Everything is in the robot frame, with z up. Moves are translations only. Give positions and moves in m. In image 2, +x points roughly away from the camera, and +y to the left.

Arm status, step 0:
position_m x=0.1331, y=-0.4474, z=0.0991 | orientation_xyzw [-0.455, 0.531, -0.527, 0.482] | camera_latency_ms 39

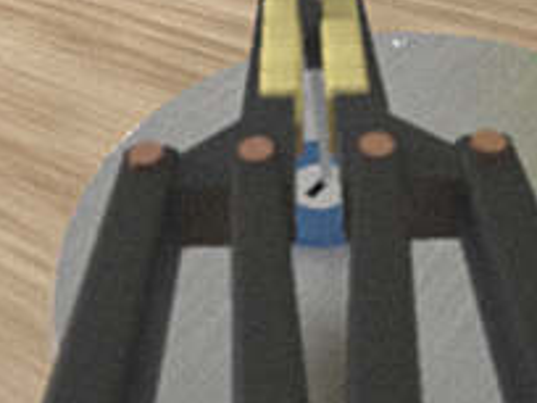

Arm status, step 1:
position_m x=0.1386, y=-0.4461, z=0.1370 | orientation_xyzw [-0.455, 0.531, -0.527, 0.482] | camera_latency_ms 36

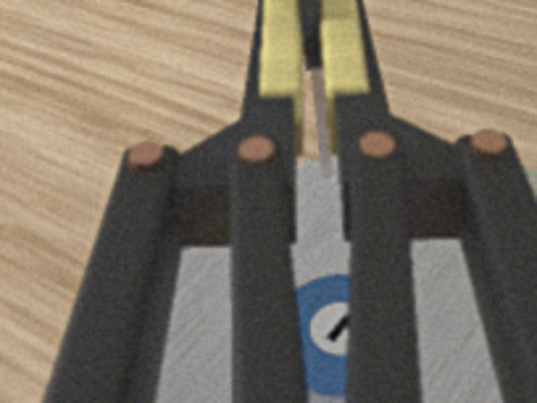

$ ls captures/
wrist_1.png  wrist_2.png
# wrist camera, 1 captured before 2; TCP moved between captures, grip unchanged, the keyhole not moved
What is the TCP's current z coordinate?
0.1370
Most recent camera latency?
36 ms
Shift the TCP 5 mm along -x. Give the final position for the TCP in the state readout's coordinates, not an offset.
x=0.1336, y=-0.4461, z=0.1370
